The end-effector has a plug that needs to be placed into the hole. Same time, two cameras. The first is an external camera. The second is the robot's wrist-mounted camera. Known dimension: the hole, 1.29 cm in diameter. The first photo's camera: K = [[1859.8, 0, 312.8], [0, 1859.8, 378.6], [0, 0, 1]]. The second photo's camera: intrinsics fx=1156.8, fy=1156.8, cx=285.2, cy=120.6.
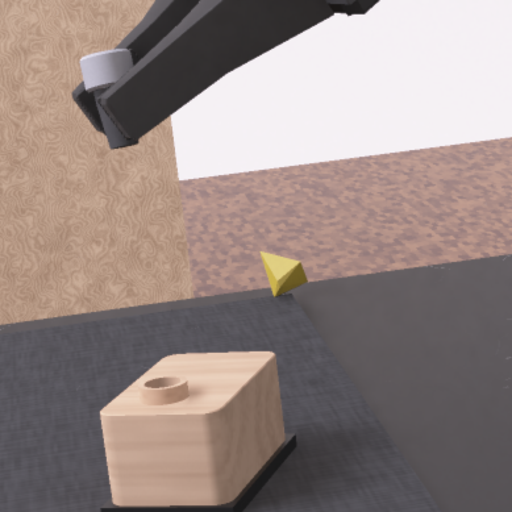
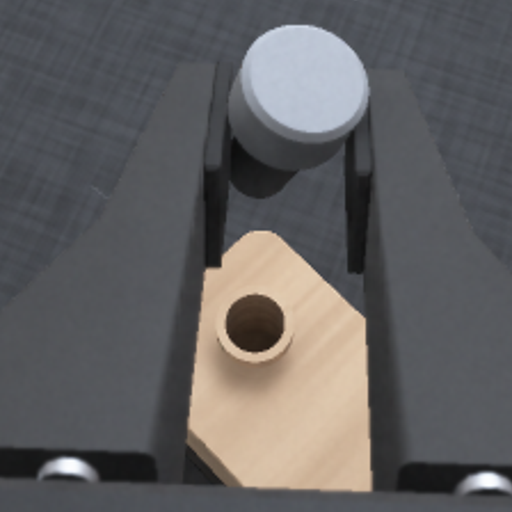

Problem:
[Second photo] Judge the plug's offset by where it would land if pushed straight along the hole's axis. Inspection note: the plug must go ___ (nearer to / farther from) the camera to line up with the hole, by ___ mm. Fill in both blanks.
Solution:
Nearer to, 1.6 mm
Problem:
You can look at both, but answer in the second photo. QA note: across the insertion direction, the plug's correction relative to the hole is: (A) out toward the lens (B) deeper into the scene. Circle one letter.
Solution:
A
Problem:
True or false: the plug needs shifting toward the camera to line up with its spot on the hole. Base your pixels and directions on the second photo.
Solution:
True
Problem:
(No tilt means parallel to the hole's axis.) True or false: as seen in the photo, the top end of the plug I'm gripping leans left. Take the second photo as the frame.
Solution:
False
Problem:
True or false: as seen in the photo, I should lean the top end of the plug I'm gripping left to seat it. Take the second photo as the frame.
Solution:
True
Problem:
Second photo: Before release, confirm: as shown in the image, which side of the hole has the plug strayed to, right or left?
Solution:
Right
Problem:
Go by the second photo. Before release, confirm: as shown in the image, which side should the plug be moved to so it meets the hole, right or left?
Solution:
Left
